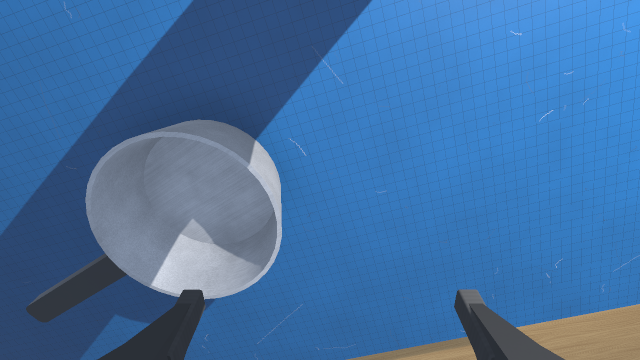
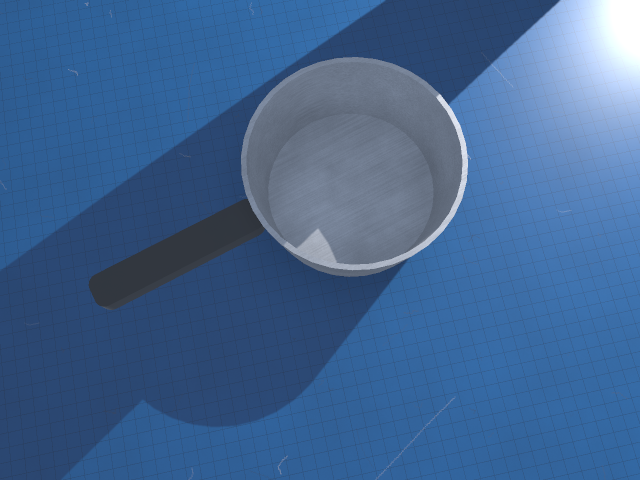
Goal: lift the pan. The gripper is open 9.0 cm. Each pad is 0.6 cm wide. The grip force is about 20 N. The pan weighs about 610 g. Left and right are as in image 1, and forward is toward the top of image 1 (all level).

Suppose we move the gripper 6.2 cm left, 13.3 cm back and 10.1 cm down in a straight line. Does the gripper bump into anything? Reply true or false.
false
